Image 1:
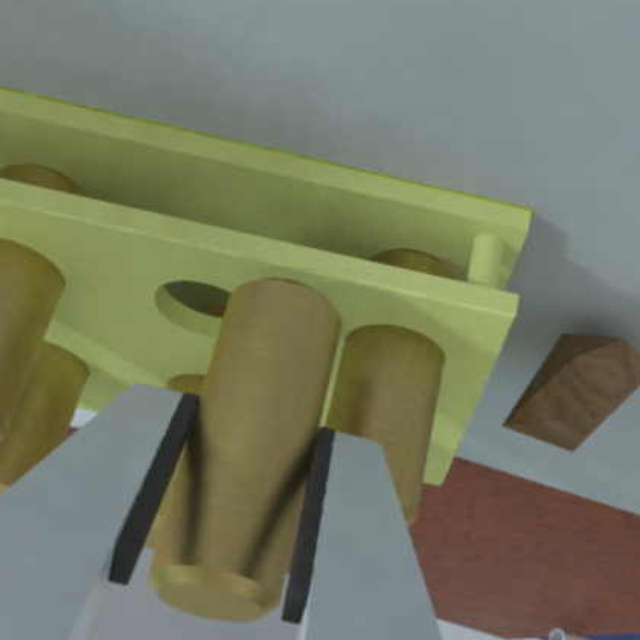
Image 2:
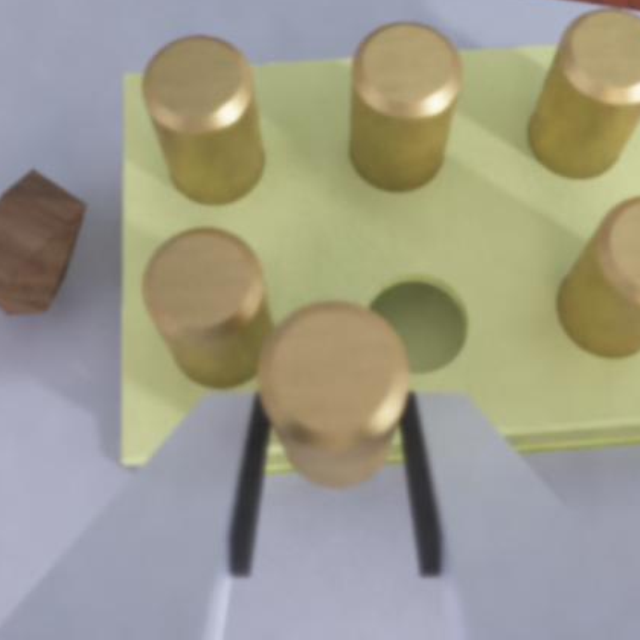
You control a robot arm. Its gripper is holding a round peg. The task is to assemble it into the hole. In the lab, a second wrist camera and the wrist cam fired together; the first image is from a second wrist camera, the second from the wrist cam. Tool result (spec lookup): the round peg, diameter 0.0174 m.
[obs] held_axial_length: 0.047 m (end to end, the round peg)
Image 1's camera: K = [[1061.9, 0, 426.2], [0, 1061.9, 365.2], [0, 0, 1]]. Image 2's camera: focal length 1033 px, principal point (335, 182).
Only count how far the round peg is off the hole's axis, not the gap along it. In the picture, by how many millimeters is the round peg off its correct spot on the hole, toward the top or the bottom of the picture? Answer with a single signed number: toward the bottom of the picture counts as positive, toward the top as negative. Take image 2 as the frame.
+19.4 mm
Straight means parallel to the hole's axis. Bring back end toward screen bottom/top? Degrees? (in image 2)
Toward screen top, 2°
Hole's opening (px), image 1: (205, 310)
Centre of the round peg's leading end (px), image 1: (287, 305)
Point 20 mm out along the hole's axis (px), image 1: (172, 414)
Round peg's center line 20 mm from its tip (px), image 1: (258, 419)
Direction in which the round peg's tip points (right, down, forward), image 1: [0.14, -0.84, 0.52]
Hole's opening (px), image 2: (416, 322)
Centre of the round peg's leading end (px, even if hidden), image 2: (336, 432)
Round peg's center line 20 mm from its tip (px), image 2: (335, 410)
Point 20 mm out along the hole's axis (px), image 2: (426, 285)
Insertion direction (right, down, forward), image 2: [0.00, 0.40, 0.92]
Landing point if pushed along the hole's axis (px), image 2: (336, 439)
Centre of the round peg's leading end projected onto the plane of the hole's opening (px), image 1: (297, 270)
